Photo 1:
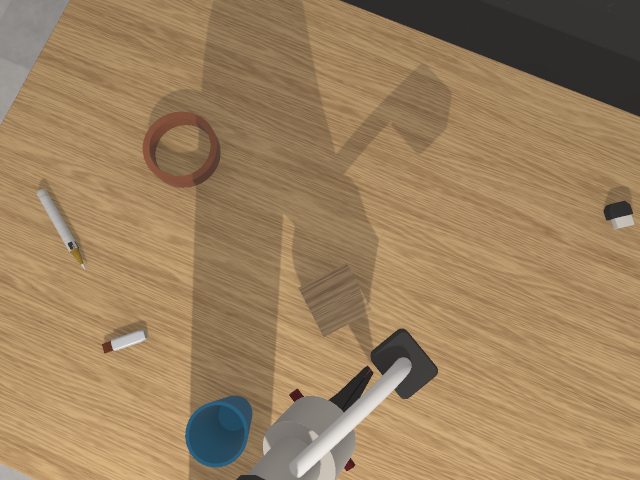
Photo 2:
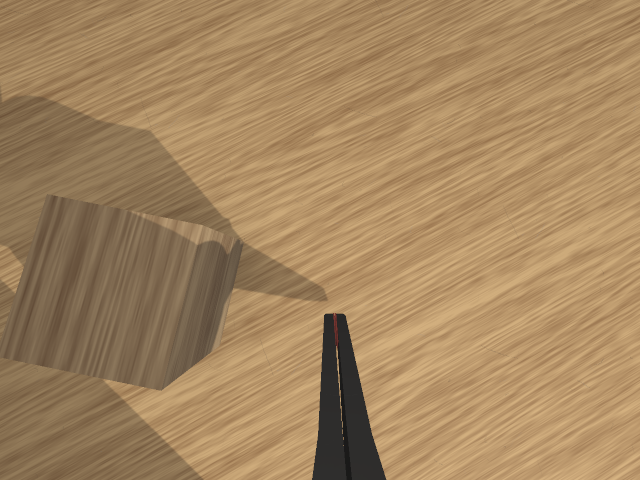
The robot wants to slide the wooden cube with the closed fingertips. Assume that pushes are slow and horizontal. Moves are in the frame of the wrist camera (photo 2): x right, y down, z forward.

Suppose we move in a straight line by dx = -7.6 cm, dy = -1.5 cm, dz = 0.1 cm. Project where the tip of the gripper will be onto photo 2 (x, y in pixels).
(196, 289)

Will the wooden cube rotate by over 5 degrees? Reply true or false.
false

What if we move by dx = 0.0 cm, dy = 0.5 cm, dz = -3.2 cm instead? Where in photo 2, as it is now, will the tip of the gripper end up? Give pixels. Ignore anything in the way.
(339, 348)
